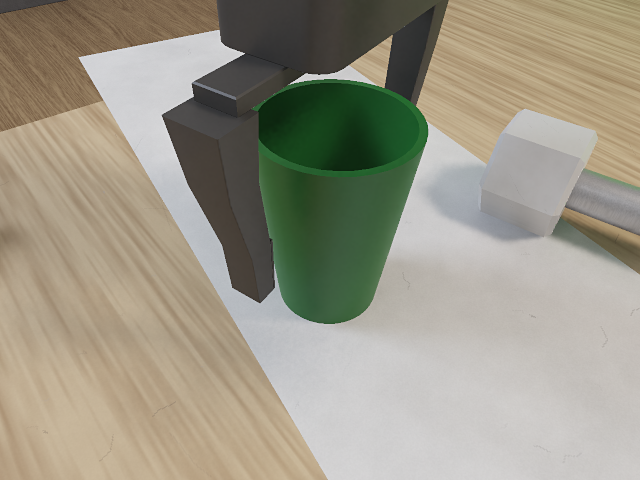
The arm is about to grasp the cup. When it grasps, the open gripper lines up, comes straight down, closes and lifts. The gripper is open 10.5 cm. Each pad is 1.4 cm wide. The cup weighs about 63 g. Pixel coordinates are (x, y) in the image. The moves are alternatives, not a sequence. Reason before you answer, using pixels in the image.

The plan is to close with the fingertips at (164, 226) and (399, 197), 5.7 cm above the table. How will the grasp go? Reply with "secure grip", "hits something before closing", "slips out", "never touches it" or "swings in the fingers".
Way in: a finger hits the cup at (410, 111).
Answer: hits something before closing

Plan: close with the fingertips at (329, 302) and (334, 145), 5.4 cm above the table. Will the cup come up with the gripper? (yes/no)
Way in: clear.
The fingers overlap it by 4.4 cm from their tips.
Width at the pads: 6.7 cm
Once gripped, the pads press on it about 5° from head-on.
Weight: about 63 g
Center of mass: (331, 218), 0.0 cm horizontally from the middle of where it's gripped
The pads can hold that.
Answer: yes

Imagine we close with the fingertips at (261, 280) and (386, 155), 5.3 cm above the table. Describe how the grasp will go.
Way in: clear.
The fingers overlap it by 4.6 cm from their tips.
Width at the pads: 6.7 cm
Once gripped, the pads press on it about 5° from head-on.
Weight: about 63 g
Center of mass: (331, 218), 0.1 cm horizontally from the middle of where it's gripped
The pads can hold that.
Answer: It's held firmly, and lifts cleanly.
